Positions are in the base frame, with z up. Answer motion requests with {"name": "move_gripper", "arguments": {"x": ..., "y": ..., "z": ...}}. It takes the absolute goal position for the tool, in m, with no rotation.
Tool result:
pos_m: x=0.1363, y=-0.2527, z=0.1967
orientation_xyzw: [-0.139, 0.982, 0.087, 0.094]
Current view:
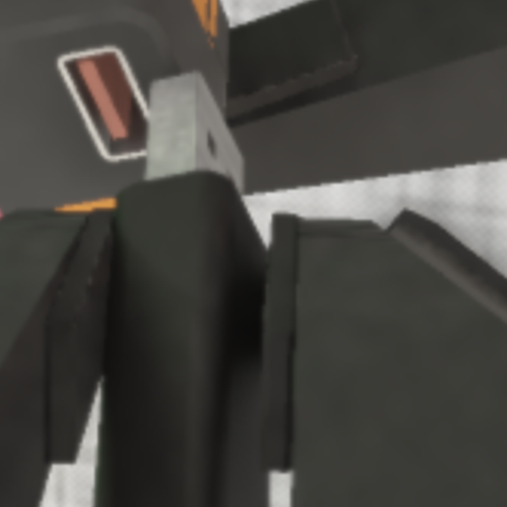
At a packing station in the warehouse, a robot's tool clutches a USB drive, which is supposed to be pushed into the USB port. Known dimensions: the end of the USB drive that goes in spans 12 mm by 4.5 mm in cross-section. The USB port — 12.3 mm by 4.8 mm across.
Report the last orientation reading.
[-0.139, 0.982, 0.087, 0.094]
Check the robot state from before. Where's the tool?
x=0.1363, y=-0.2527, z=0.1967
